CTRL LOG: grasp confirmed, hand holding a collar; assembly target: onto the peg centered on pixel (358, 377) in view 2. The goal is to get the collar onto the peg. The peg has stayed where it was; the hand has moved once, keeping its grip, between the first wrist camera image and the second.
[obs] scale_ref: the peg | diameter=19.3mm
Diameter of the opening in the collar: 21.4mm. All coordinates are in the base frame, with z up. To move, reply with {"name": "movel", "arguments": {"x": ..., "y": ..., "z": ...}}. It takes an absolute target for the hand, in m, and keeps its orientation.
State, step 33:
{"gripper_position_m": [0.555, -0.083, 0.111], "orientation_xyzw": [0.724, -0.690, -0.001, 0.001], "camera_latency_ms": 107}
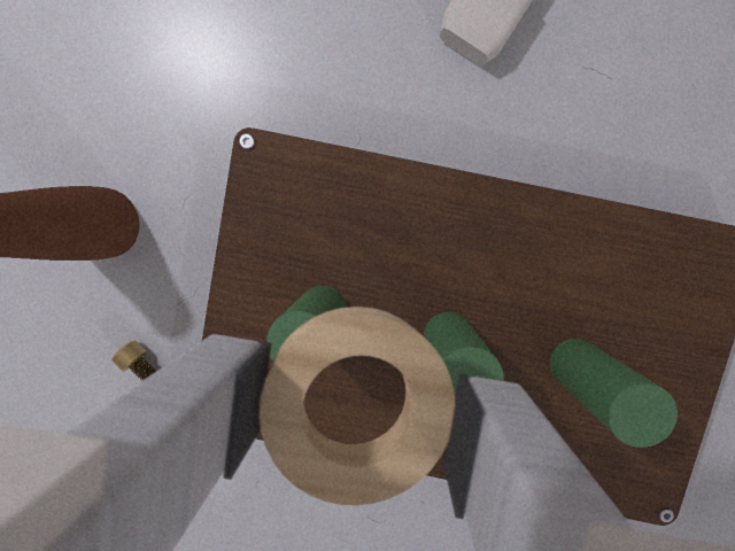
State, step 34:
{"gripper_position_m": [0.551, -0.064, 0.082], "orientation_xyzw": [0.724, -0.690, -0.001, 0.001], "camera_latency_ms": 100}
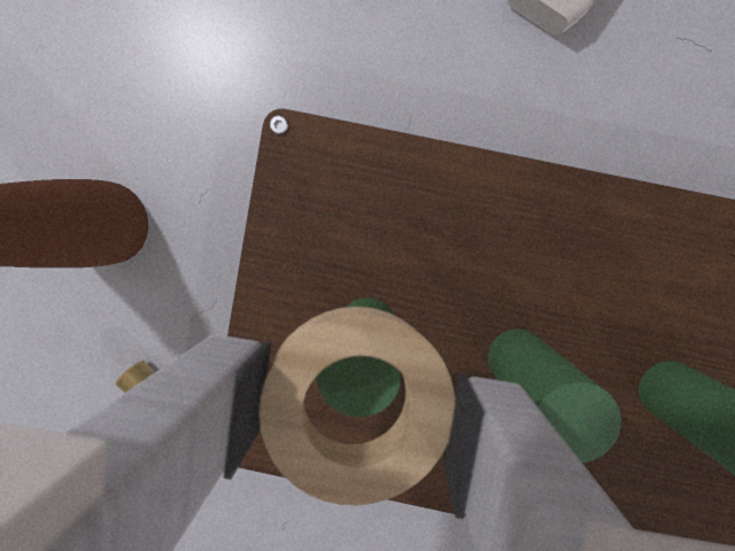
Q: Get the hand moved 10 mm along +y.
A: {"name": "movel", "arguments": {"x": 0.551, "y": -0.054, "z": 0.082}}
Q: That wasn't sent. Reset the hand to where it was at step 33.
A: {"name": "movel", "arguments": {"x": 0.555, "y": -0.083, "z": 0.111}}
